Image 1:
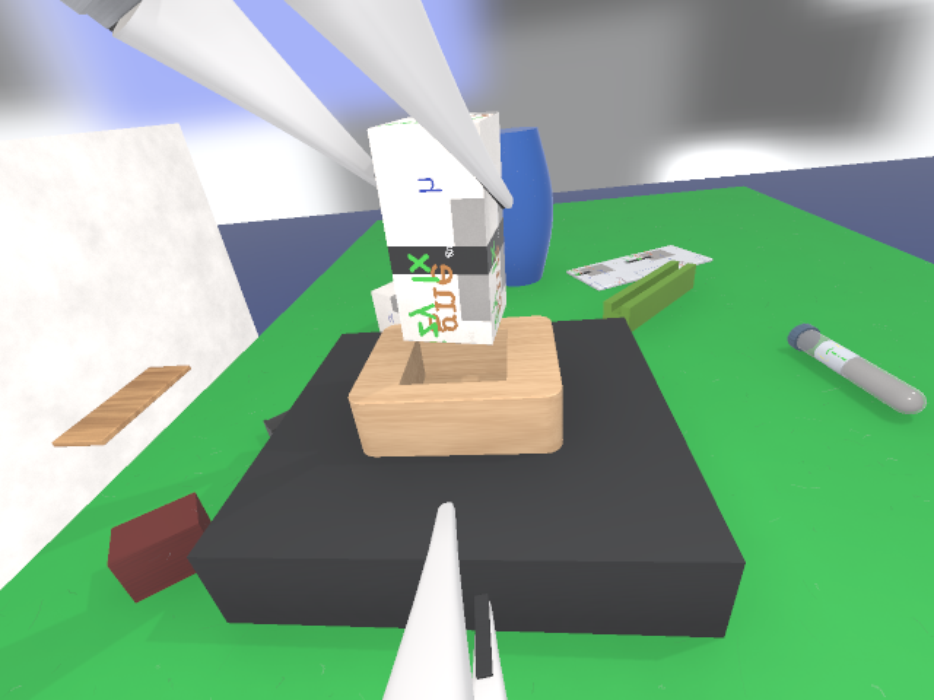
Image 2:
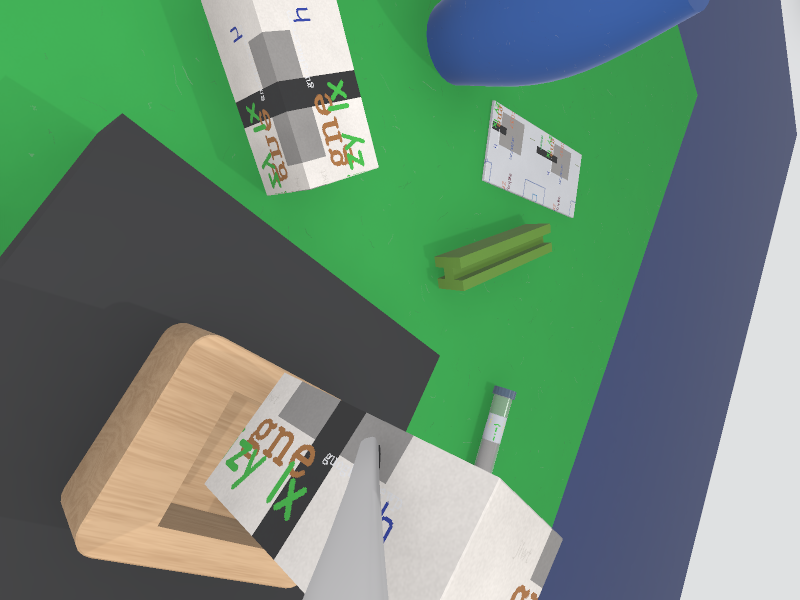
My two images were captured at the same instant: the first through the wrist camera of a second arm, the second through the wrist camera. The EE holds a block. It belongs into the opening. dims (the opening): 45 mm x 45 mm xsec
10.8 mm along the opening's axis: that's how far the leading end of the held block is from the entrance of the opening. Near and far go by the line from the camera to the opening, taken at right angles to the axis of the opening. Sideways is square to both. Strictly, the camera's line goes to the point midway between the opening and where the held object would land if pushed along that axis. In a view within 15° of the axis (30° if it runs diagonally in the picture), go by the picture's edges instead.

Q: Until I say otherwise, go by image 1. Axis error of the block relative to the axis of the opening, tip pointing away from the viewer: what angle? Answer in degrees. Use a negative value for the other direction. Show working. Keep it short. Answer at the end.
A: If it were straight, the block would be seen about 64° from end-on
It's seen about 62° from end-on
Its rear end leans 64 - 62 = 2° toward the viewer, so its tip points away from the viewer
So: 2
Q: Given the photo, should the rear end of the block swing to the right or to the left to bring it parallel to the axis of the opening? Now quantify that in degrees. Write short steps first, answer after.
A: Tip at (458, 321)
50 mm back along its center line: (447, 214)
If it were straight, that would be at (443, 213)
The difference has a component of 3.4 px to the right
At about 2.42 px/mm, that's 3.4 / 2.42 = 1.4 mm
Its rear end leans asin(1.4 / 50) = 2° that way, so its tip points to the left
So: 2° left
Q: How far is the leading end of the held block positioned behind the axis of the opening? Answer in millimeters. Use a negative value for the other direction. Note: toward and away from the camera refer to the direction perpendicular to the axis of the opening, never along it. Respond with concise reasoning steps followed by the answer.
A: Image 1: tip at (458, 321), opening at (457, 354)
Image 2: tip at (287, 451), opening at (254, 474)
Let g be the gap along the axis, d the offset away from image 1's camera, and s the offset to the right in image 1
s ≈ 2.3 mm
In image 1 it looks 15.4 mm out along the axis: 0.87 g + 0.5 d = 15.4
In image 2 it looks -11.9 mm across the axis (down is positive): -0.9 d - 0.43 s = -11.9
Solving: g = 10.7 mm, d = 12.1 mm
So: 12.1
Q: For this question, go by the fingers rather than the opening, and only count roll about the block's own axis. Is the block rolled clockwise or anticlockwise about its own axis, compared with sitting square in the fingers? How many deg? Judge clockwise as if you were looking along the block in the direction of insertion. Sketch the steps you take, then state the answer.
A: Across its tip, its midline runs from (417, 320) to (500, 322)
Square in the fingers, that would run from (427, 311) to (492, 332)
So it's rolled about 27° anticlockwise
So: 27° anticlockwise
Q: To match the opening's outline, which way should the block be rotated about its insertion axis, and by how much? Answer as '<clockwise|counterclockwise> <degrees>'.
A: counterclockwise 8
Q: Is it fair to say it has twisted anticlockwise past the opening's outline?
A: No
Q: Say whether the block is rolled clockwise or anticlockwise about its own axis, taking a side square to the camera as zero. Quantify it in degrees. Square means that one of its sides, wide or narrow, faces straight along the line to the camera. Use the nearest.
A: 16° clockwise
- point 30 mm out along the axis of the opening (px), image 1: (449, 294)
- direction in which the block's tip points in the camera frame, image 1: [0.08, 0.86, 0.50]
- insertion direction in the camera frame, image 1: [0.11, 0.87, 0.47]
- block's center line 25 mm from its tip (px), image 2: (330, 481)
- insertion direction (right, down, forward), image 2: [-0.67, -0.10, 0.73]
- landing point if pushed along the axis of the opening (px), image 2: (272, 441)
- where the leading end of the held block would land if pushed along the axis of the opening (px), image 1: (460, 341)
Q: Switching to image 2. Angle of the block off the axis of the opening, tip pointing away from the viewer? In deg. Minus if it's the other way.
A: -2
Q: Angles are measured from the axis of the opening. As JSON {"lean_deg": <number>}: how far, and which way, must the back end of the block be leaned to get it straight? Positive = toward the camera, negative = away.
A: {"lean_deg": 2}
